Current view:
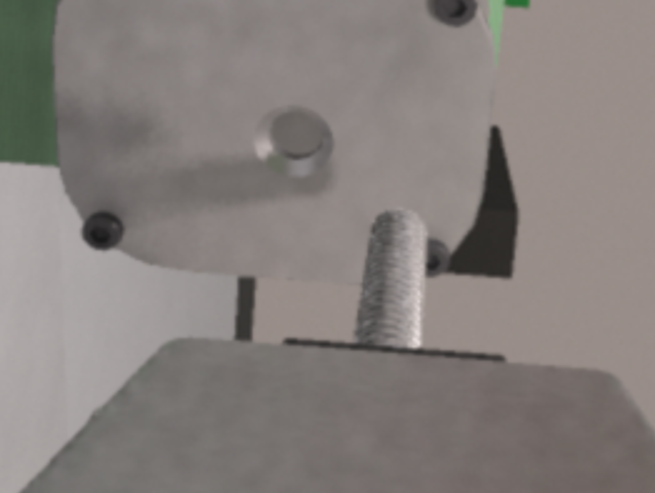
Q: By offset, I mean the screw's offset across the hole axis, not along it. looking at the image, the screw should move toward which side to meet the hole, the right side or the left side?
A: the left side
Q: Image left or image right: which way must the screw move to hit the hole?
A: Image left
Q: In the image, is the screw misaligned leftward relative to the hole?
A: No
